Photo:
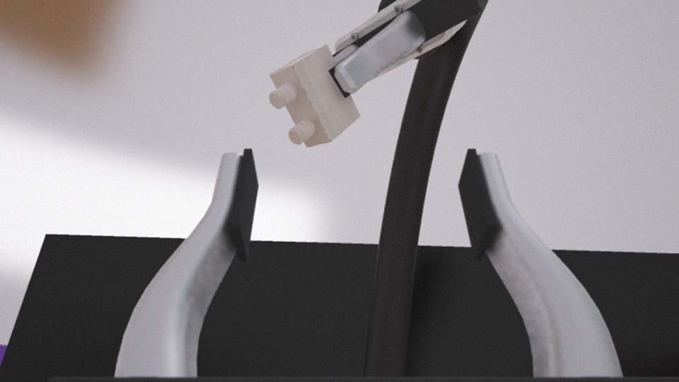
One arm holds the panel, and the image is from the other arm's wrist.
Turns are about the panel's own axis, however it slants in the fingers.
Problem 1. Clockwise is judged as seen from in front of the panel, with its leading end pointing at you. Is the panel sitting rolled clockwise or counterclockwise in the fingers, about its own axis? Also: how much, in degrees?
7 degrees clockwise
